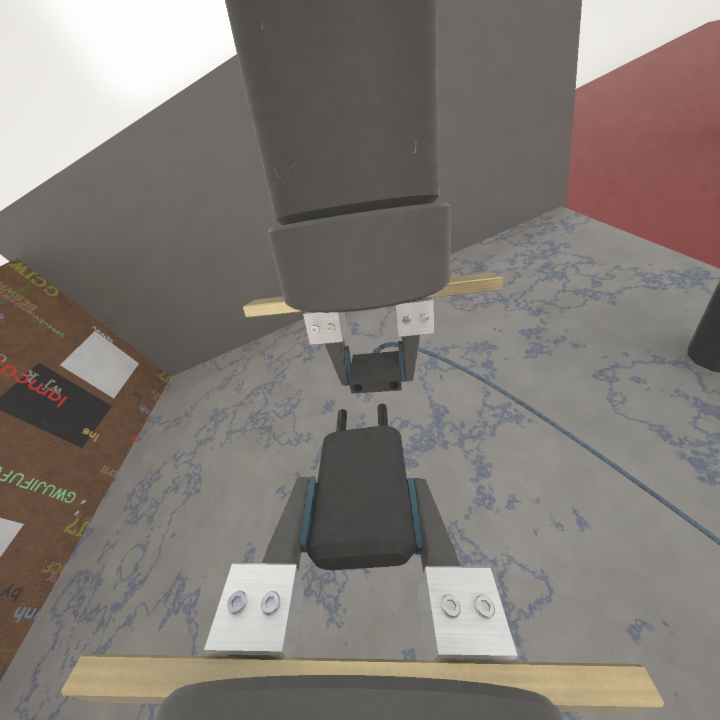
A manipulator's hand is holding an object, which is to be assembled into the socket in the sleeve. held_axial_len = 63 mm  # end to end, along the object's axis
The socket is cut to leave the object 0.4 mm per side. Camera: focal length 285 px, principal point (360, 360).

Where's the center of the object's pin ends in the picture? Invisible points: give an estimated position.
(362, 408)
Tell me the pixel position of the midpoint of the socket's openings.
(375, 386)
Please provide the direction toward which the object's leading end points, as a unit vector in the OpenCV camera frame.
[0.01, -0.58, 0.81]
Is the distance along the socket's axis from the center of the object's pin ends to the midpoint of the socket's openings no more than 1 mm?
no
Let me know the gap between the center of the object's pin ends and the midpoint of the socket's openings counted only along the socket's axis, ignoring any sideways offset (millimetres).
16.5 mm
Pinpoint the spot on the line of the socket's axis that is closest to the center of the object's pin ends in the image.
(374, 410)
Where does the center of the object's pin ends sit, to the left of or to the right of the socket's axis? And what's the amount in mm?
left, 6.1 mm
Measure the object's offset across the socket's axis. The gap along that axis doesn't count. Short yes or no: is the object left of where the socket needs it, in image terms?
Yes
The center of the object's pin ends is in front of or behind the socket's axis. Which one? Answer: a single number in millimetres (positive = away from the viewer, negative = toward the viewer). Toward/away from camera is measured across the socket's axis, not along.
-0.4
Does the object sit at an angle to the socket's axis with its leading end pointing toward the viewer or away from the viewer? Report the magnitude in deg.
away, 1.5 degrees
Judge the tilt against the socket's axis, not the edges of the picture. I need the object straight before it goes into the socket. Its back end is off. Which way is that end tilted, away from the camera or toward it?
Toward the camera.
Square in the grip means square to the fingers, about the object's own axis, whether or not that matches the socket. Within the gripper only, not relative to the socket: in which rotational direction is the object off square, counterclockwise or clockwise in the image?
Counterclockwise
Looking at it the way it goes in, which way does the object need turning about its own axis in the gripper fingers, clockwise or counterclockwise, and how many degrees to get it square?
11.7° clockwise
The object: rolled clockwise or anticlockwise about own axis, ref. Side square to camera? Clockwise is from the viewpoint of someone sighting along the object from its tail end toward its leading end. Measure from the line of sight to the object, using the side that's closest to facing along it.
anticlockwise
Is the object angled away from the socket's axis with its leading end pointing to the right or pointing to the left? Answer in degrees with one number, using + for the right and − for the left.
-2.7
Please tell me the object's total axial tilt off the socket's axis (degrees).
3.1 degrees
